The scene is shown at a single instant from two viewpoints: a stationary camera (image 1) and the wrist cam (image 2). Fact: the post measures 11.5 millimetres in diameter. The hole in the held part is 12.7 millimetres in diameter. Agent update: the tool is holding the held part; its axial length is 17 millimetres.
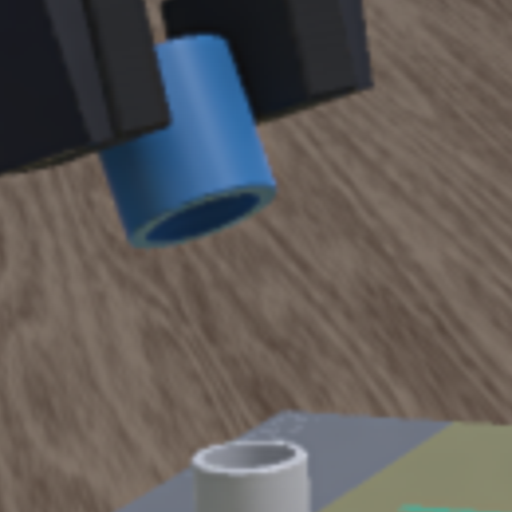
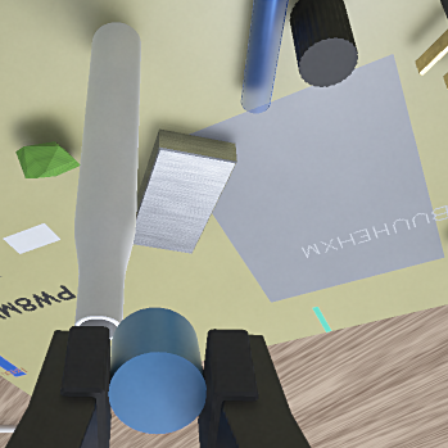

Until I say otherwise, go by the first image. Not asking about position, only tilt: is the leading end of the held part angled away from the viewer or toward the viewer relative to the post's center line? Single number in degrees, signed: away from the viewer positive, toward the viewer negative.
-26.3
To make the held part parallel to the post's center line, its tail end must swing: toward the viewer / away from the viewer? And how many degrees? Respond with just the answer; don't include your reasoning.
26.3° toward
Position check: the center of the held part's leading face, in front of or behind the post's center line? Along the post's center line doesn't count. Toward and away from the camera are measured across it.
behind
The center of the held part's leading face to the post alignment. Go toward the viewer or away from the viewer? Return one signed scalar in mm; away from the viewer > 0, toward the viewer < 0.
-27.5
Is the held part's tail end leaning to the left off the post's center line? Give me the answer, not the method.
yes
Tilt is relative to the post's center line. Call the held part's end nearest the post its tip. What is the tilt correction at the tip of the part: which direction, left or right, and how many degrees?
Left, 15.3°
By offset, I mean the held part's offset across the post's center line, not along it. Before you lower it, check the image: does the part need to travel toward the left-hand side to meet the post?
No
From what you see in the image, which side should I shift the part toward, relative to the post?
The right
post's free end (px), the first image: (249,455)
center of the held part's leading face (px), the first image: (203,218)
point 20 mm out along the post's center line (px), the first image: (237,257)
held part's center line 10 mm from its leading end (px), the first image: (172,129)
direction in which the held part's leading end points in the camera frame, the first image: [0.32, 0.94, -0.09]
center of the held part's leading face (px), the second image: (154,345)
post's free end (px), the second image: (98,329)
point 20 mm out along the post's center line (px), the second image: (93,406)
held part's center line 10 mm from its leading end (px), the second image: (156,373)
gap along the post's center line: 18.2 mm
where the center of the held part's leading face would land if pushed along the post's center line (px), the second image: (155,269)
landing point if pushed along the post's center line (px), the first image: (213,388)
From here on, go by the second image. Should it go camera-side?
No.
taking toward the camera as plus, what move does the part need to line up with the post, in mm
-24.9 mm
